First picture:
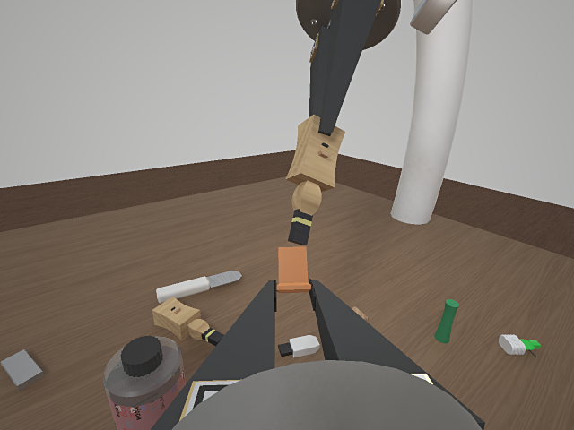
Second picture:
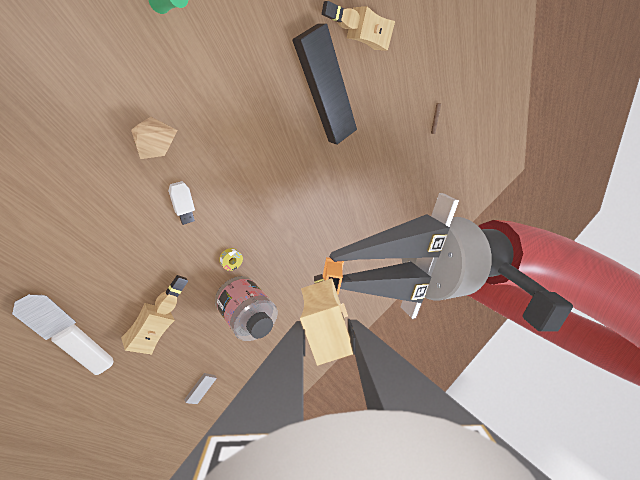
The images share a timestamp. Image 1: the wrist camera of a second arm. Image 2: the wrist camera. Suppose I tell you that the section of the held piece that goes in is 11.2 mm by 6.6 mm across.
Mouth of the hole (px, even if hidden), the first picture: (291, 248)
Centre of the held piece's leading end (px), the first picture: (297, 243)
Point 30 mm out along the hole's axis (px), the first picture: (290, 202)
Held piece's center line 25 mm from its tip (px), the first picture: (304, 207)
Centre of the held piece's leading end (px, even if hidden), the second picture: (320, 281)
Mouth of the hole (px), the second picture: (332, 284)
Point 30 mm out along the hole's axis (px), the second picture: (332, 308)
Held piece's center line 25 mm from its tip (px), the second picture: (321, 293)
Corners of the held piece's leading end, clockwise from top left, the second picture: (314, 276), (321, 273), (326, 286), (318, 289)
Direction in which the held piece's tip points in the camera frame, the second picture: [-0.05, -0.21, 0.98]
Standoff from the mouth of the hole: 5.3 mm
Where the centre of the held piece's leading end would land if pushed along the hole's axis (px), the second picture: (320, 277)
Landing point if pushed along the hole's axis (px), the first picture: (297, 251)
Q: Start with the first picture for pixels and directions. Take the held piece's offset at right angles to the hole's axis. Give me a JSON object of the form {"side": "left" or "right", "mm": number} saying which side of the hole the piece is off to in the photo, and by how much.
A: {"side": "right", "mm": 3.7}
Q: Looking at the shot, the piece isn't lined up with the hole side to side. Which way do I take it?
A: Left
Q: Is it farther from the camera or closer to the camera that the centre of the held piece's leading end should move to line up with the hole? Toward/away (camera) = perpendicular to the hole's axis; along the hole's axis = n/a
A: Closer
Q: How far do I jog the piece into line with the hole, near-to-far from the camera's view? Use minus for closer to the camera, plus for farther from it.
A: -10.9 mm
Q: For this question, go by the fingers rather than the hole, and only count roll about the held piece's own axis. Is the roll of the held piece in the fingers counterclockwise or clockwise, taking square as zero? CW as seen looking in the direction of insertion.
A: Counterclockwise
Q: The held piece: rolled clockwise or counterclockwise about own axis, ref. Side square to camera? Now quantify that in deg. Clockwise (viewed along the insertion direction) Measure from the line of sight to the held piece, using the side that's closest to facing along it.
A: Can't tell exactly from this view: probably between 6.0° counterclockwise and 34.0° counterclockwise. I'd look again from closer, or from another side.
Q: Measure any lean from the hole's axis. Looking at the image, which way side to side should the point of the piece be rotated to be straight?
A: Right
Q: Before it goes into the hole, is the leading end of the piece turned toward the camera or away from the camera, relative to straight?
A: away
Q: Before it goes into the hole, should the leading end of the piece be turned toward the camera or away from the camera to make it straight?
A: toward
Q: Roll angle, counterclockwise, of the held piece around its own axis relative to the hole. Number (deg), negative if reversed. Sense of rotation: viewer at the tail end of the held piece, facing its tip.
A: 27.2
